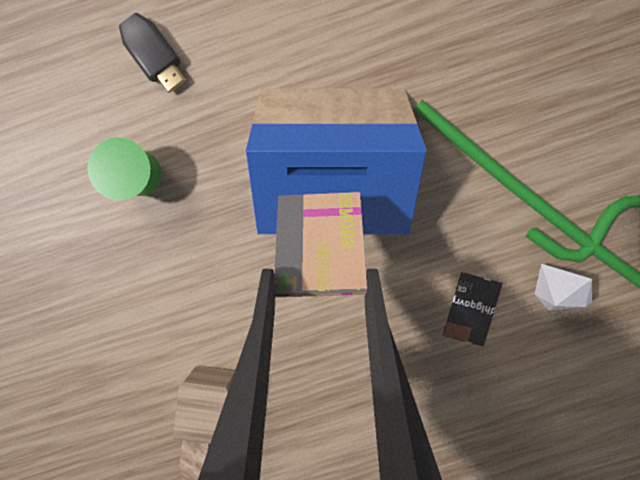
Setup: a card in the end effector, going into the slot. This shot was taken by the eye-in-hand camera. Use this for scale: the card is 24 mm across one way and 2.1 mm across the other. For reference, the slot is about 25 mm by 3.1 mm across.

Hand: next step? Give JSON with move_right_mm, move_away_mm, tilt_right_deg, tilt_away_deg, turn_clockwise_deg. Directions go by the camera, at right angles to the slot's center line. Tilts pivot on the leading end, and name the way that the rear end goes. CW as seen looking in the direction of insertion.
{"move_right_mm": 2.6, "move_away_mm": -2.7, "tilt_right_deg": 0, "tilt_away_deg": -15, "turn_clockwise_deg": 3}
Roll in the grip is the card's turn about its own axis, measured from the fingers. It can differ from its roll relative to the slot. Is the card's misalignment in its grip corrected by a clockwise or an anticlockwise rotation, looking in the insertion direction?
Clockwise
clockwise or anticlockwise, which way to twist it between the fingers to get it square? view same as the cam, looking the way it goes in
clockwise
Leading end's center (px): [319, 195]
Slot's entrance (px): [327, 171]
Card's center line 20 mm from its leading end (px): [319, 254]
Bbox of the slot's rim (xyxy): [286, 167, 368, 175]
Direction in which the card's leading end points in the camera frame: [-0.01, -0.85, 0.53]
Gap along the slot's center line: 8.9 mm
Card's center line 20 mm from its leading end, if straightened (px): [319, 241]
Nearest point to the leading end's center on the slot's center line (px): [327, 188]
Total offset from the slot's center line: 3.7 mm
